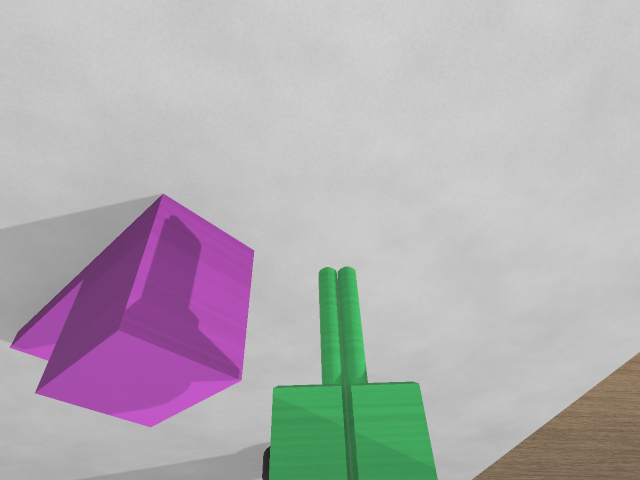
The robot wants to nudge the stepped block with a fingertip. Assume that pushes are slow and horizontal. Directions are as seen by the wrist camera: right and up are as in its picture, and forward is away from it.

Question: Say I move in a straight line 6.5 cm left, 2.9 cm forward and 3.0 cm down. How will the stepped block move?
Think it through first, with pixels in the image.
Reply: The push goes from (336, 277) to (150, 355).
In the image, it goes mostly left.
The center of mass is at (142, 316). Projected to the push's height, it's at (128, 364).
The push's line passes through the center of mass.
Pushing left, through the center of mass, slides it with almost no turn.
Answer: It slides along with almost no turn.

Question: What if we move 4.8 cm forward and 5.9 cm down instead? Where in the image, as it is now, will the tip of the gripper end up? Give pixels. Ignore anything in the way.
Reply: (332, 416)

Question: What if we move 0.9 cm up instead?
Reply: (336, 247)

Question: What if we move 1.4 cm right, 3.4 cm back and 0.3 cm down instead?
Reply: (407, 306)

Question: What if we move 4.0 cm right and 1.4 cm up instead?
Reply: (474, 230)

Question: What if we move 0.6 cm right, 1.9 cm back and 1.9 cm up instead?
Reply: (361, 208)

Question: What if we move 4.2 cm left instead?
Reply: (192, 277)
